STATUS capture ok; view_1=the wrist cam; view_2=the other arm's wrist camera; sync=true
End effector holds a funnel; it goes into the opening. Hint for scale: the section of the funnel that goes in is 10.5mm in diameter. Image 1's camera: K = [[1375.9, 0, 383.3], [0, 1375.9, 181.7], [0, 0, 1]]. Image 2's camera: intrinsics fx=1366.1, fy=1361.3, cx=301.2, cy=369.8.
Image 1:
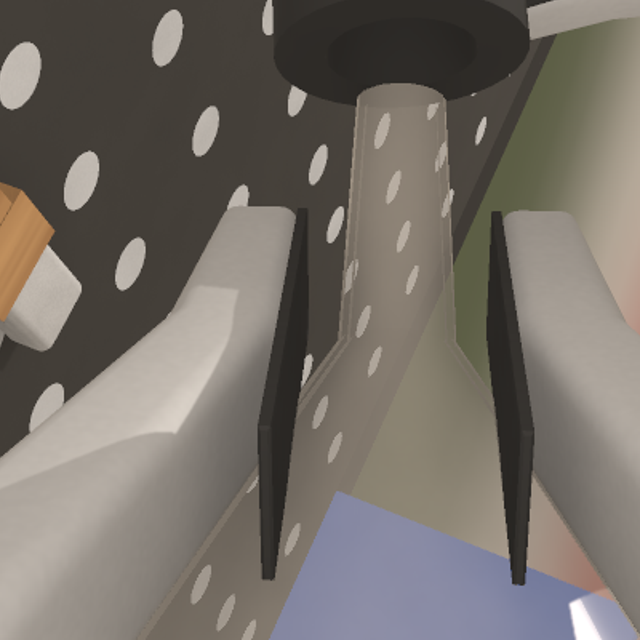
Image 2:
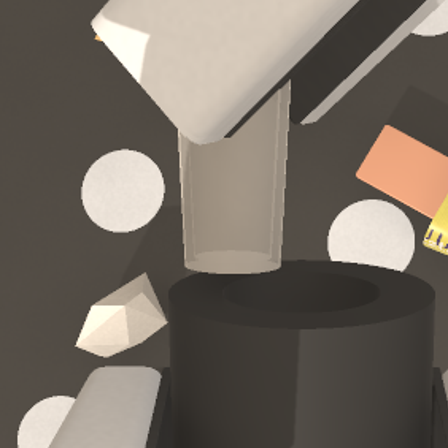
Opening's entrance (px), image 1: [402, 54]
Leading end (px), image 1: [401, 101]
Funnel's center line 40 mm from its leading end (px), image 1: [394, 535]
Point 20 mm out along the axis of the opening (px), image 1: [415, 263]
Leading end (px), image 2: [232, 265]
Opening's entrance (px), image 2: [301, 291]
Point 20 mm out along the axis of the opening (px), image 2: [301, 57]
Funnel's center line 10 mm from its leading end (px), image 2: [232, 151]
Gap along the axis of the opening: 1.8 mm
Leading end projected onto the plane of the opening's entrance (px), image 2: [233, 285]
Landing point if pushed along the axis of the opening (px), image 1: [400, 84]

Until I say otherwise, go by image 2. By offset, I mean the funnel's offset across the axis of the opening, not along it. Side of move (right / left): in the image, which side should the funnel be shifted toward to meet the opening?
Right

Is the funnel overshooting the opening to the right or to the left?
left

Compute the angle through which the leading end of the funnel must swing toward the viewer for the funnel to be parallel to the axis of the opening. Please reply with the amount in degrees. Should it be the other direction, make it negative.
-4

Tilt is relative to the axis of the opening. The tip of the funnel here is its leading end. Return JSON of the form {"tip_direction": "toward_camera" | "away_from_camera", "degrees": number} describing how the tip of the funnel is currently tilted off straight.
{"tip_direction": "toward_camera", "degrees": 4}

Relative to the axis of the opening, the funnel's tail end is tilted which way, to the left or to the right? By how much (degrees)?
Right, 1°

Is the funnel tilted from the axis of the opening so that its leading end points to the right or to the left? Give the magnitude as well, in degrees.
Left, 1°

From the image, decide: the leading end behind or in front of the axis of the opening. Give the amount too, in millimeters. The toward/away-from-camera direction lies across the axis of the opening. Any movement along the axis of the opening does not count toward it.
Behind, 2.3 mm

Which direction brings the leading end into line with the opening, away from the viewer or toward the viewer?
Toward
